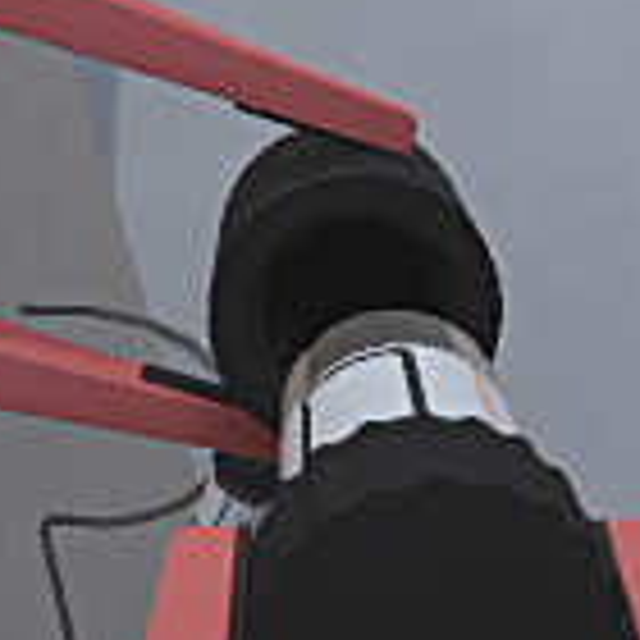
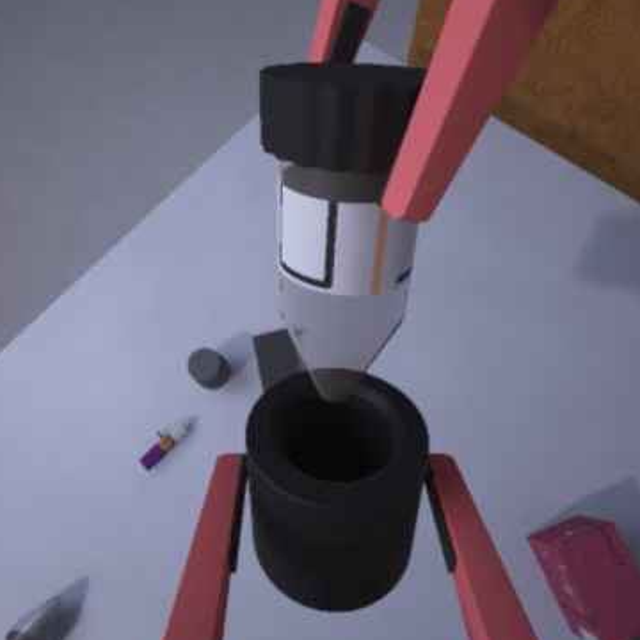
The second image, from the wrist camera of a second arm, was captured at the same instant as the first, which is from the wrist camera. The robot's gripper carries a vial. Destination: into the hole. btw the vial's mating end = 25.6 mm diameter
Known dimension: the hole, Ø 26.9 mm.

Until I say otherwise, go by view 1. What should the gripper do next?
Shift the vial 2.1 mm left. Then slide it straight in.
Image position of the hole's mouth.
(356, 315)
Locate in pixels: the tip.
(376, 336)
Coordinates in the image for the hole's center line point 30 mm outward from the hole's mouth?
(371, 404)
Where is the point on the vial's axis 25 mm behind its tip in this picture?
(393, 422)
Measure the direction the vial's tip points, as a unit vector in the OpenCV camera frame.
[-0.07, -0.17, 0.98]
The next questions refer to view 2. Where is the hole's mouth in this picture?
(336, 426)
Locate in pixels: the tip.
(333, 392)
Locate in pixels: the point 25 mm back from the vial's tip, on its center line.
(341, 296)
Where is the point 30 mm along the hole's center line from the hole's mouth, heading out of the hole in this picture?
(341, 317)
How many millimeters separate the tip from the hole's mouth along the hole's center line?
8.4 mm
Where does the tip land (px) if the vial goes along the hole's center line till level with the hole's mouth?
(332, 419)
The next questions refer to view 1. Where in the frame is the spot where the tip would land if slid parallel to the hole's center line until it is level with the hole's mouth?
(371, 315)
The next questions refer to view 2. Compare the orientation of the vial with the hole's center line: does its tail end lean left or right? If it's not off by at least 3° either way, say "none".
none
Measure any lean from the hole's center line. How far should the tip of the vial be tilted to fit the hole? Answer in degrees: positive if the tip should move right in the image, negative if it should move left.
+2°
